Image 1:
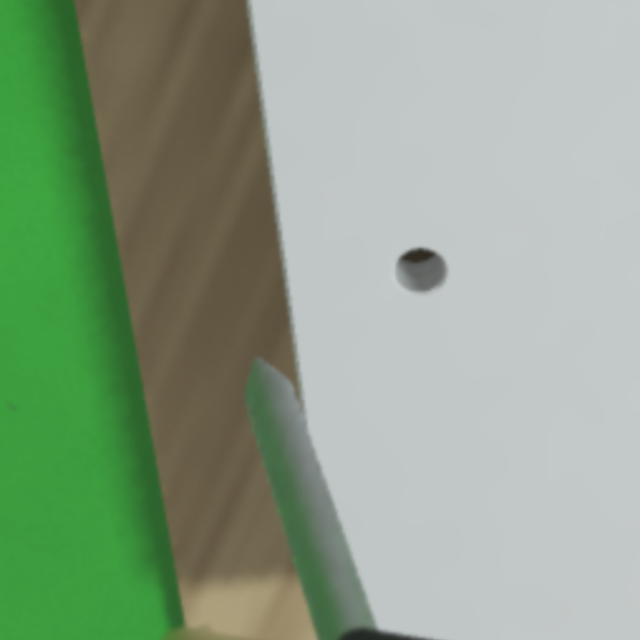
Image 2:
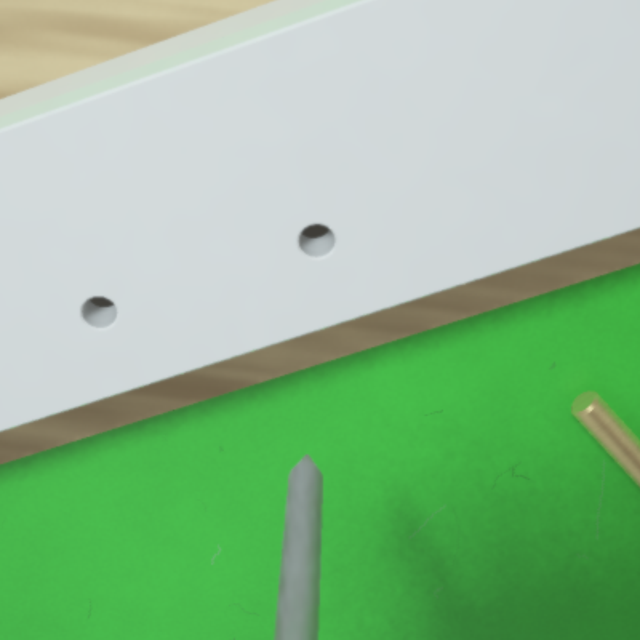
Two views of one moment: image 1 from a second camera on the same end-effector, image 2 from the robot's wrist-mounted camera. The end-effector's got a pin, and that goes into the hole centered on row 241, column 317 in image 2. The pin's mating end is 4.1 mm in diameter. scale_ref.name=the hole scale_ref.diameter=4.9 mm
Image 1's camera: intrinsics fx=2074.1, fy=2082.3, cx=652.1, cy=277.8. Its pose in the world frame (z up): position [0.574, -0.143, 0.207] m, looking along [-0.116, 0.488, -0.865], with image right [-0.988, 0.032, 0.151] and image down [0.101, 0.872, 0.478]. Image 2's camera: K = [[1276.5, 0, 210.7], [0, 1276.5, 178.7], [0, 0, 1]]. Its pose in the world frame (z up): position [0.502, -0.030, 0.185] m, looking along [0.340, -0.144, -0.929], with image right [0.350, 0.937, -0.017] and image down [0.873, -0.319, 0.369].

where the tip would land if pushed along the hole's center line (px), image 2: [297, 347]
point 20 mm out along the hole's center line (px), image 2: [326, 310]
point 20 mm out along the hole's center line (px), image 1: [431, 378]
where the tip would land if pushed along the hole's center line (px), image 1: [261, 215]
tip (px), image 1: [257, 360]

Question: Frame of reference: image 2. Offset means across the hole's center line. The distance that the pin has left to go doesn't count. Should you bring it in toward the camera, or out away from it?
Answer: In toward the camera
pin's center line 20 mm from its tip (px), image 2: [302, 539]
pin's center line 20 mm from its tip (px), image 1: [297, 482]
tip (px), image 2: [307, 456]

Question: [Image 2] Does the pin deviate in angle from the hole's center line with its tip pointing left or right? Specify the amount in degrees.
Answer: right, 4 deg

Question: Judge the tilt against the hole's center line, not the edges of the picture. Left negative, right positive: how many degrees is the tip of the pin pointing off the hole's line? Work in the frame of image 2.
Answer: 4°

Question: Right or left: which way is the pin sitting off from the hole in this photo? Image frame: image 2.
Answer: left

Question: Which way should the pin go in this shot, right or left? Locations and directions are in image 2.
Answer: It should go right.
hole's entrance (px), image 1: [419, 271]
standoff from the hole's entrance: 27 mm

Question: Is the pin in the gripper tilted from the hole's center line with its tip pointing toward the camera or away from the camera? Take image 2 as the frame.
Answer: away

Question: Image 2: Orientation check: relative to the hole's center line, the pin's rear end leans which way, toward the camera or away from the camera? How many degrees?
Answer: toward, 9 deg
